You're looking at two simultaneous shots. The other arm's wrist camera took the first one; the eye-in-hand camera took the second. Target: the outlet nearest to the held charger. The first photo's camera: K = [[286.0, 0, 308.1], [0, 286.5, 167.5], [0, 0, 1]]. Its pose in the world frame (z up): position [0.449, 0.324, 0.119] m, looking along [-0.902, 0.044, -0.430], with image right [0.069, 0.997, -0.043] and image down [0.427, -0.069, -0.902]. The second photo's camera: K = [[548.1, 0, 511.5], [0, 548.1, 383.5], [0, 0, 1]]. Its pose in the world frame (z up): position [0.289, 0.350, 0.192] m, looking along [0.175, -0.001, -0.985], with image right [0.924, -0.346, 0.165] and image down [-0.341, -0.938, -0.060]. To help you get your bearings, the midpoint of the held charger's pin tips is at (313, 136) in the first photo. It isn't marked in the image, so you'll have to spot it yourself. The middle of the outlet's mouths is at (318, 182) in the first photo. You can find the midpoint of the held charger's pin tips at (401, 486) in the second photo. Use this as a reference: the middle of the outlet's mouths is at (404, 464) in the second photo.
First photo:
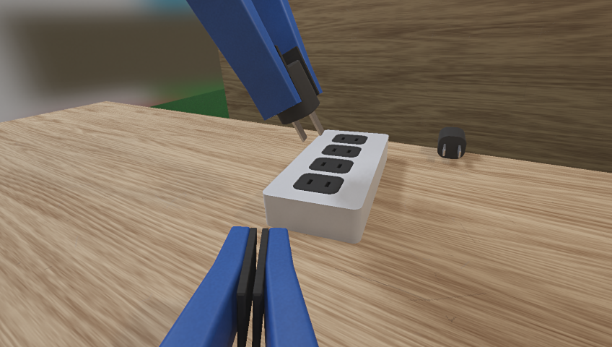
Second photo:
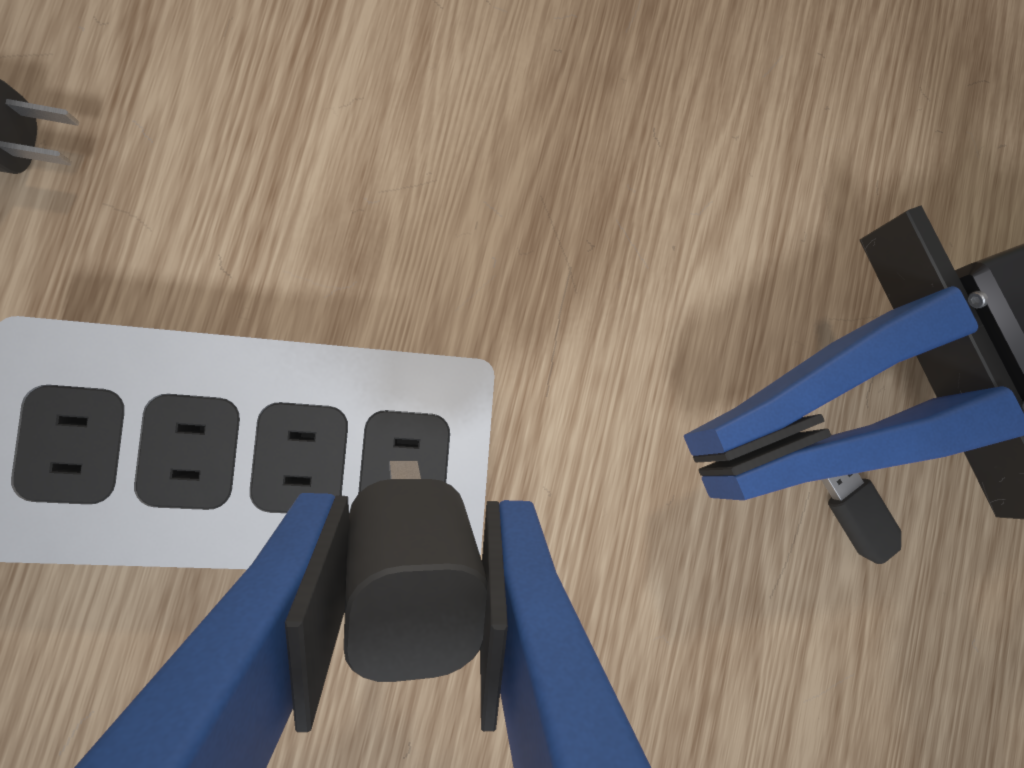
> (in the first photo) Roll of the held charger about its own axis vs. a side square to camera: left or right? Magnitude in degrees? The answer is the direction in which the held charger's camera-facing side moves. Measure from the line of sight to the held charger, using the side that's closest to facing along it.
left, 28°
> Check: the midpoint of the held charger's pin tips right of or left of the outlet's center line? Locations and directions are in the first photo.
left
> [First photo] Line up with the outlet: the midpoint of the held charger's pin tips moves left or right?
right
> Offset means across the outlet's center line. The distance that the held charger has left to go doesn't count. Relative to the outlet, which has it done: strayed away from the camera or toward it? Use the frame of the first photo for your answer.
away
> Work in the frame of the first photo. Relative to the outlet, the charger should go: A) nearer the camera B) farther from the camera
A
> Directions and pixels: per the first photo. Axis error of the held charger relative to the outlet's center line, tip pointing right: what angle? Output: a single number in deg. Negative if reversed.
25
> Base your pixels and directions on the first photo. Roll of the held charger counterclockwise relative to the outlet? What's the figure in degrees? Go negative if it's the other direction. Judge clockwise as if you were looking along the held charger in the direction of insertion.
1
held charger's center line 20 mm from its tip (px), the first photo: (298, 108)
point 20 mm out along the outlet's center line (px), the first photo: (317, 155)
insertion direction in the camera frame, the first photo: [0.04, 0.90, 0.43]
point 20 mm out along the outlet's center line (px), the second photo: (402, 471)
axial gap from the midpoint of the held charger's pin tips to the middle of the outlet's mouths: 32.5 mm
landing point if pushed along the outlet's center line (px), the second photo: (405, 473)
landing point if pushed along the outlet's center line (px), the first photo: (315, 182)
